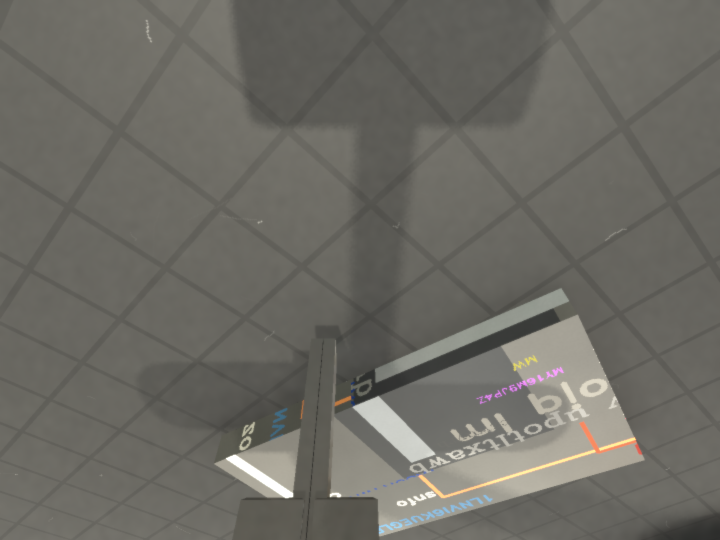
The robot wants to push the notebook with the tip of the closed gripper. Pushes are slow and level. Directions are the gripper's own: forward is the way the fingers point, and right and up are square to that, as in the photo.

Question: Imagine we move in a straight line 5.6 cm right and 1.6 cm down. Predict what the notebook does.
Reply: It slides, and turns clockwise by about 20° (seen from above).

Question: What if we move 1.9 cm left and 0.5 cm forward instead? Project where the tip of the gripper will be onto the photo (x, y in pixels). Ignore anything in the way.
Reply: (266, 338)

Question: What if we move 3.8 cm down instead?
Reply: (328, 420)
